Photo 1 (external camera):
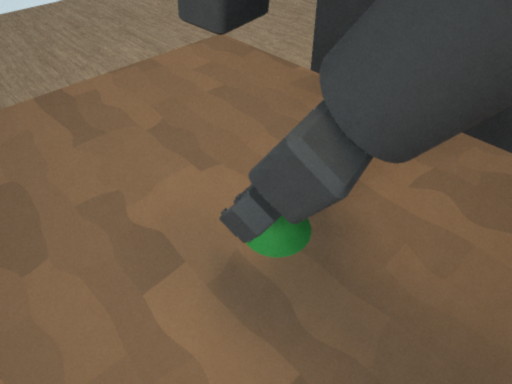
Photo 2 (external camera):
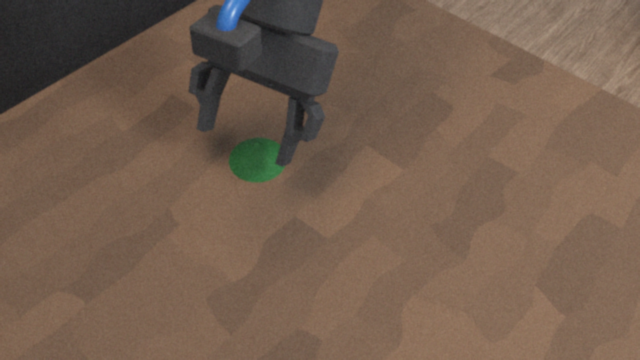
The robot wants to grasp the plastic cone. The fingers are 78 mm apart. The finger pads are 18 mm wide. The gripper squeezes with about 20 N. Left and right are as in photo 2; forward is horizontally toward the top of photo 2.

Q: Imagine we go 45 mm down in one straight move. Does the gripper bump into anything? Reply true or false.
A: true
